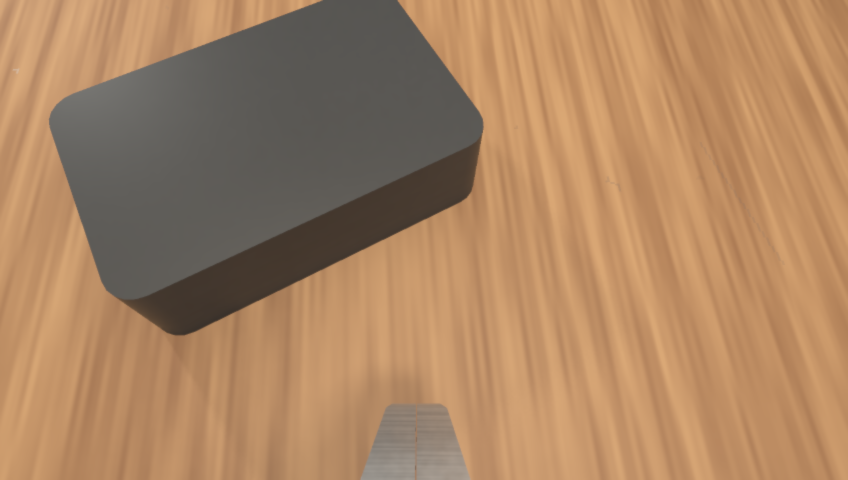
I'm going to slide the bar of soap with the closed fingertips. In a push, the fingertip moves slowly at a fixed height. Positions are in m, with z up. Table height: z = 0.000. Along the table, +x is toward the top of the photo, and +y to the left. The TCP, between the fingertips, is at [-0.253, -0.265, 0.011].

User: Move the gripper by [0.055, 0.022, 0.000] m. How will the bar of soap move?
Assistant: It slides, and turns counterclockwise by about 10° (seen from above).

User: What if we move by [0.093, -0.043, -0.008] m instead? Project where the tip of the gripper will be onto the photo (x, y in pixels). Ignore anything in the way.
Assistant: [578, 62]
